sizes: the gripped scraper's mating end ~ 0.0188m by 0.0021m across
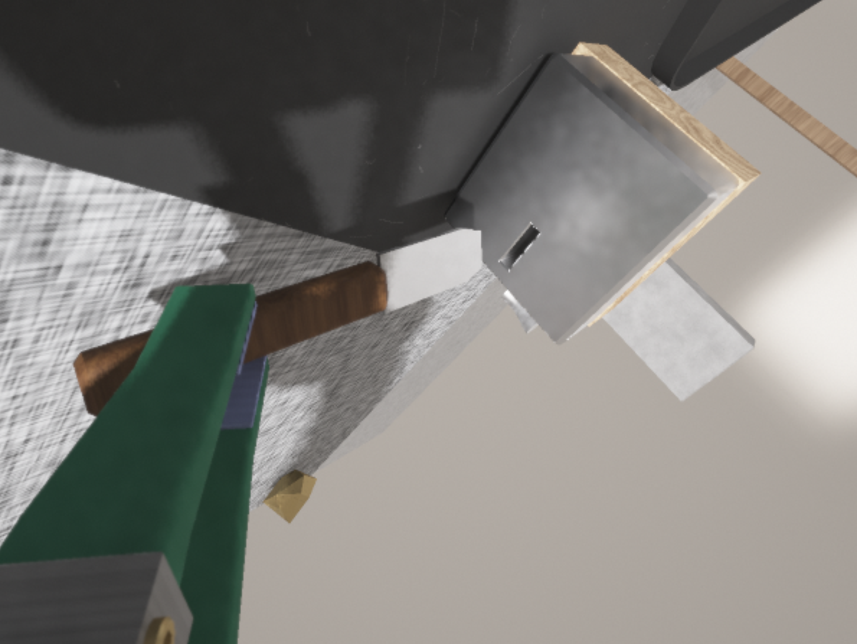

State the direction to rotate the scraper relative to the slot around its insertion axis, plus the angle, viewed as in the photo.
clockwise, 37°

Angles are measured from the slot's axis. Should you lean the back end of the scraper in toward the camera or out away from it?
toward

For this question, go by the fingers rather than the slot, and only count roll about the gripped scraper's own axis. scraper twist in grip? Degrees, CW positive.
-15°

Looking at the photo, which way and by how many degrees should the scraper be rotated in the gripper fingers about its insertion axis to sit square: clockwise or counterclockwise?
clockwise, 15°

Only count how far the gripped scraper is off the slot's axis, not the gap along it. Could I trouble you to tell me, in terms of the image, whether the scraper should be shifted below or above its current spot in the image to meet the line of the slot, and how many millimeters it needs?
Below, 4.7 mm

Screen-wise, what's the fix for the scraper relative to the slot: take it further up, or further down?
Take it further down on the screen.

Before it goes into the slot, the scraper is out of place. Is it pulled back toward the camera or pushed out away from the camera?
Pulled back

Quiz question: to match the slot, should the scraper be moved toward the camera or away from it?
Away from it

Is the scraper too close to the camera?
Yes.
